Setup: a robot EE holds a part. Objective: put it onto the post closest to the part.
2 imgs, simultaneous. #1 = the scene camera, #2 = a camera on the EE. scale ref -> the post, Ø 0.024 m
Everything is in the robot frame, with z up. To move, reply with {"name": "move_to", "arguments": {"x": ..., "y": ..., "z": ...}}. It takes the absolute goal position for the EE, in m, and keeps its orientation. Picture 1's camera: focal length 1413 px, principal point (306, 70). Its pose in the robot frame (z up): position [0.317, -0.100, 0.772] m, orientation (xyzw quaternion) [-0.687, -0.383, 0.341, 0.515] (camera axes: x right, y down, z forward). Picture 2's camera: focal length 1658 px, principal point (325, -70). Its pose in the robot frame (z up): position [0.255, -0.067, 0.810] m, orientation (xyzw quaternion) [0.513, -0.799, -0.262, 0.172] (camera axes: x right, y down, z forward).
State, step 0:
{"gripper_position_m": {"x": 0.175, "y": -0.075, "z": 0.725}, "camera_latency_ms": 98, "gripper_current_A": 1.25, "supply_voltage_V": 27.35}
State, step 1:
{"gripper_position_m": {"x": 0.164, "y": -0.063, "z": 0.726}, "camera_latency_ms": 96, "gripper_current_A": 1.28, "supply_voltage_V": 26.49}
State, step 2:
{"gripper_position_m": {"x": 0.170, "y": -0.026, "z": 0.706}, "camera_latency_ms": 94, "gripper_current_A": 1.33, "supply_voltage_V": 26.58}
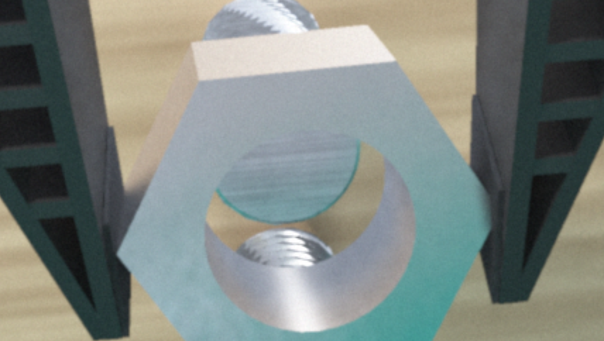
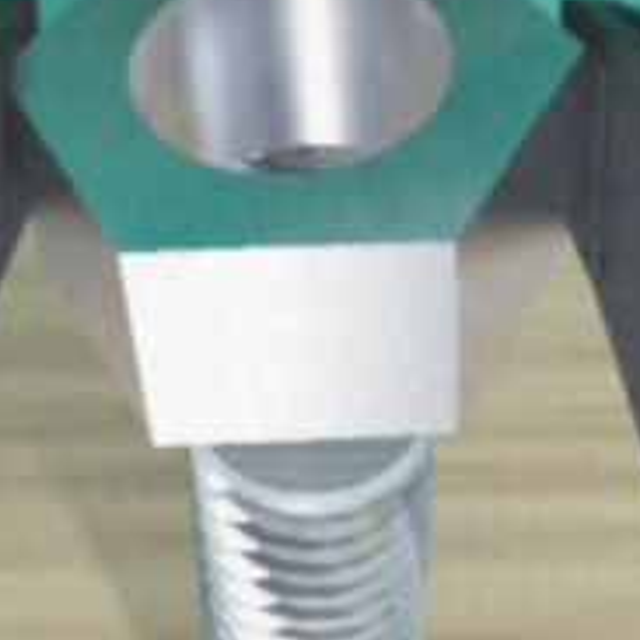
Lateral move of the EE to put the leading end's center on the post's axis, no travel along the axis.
{"name": "move_to", "arguments": {"x": 0.170, "y": -0.026, "z": 0.703}}

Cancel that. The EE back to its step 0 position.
{"name": "move_to", "arguments": {"x": 0.175, "y": -0.075, "z": 0.725}}

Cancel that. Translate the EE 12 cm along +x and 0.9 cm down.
{"name": "move_to", "arguments": {"x": 0.290, "y": -0.026, "z": 0.697}}
